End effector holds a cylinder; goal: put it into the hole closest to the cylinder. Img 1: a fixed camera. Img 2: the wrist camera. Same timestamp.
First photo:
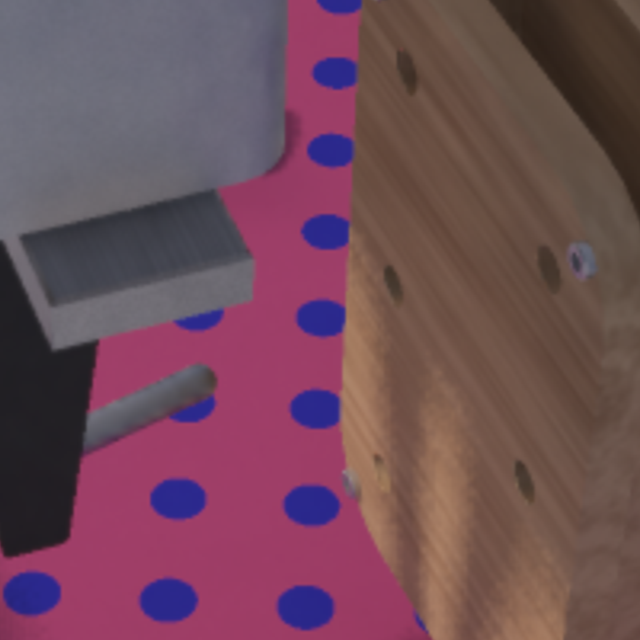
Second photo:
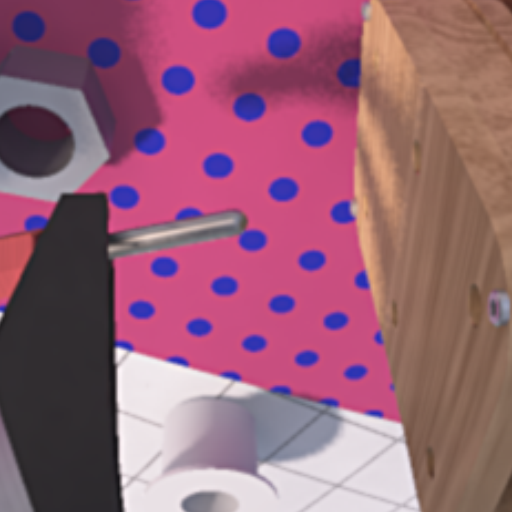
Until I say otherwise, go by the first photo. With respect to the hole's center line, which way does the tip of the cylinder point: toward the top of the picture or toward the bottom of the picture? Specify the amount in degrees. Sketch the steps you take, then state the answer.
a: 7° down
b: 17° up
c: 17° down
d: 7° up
Tip at (214, 374)
10 mm back along its center line: (142, 408)
If it were straight, that would be at (135, 398)
The difference has a component of 11.5 px toward the bottom of the picture
At about 8.57 px/mm, that's 11.5 / 8.57 = 1.3 mm
Its rear end leans asin(1.3 / 10) = 7° that way, so its tip points toward the top of the picture
=> d
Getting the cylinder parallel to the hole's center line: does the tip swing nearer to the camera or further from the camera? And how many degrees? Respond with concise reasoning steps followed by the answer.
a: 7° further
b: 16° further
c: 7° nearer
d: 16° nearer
If it were straight, the cylinder would be seen about 74° from end-on
It's seen about 67° from end-on
Its rear end leans 74 - 67 = 7° nearer to the camera, so its tip points further from the camera
=> c
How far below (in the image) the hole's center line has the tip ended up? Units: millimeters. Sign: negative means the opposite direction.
4.0
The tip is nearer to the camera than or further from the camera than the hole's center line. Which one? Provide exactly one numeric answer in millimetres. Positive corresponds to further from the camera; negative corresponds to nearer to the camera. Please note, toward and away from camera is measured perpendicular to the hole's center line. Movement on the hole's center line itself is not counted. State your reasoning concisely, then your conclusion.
The first photo: tip at (214, 374), hole at (393, 286)
The second photo: tip at (247, 219), hole at (416, 156)
Let g be the gap along the axis, d the offset away from the first photo's camera, and s the offset downward in the first photo
s ≈ 4.0 mm
In the first photo it looks 23.1 mm out along the axis: 0.94 g + 0.34 d = 23.1
In the second photo it looks 9.1 mm across the axis (down is positive): -0.97 d + 0.24 s = 9.1
Solving: g = 27.6 mm, d = -8.4 mm
=> -8.4
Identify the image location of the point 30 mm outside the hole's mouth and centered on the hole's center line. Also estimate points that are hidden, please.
(167, 353)
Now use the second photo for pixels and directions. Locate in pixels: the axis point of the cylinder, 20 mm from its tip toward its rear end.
(127, 242)
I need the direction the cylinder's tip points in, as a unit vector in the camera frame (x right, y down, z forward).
[0.97, -0.18, -0.15]
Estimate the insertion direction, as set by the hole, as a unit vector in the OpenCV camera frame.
[1.00, -0.05, -0.04]
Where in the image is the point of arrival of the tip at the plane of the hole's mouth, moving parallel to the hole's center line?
(415, 212)
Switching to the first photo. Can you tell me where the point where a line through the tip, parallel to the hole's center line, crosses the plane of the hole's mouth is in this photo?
(425, 311)
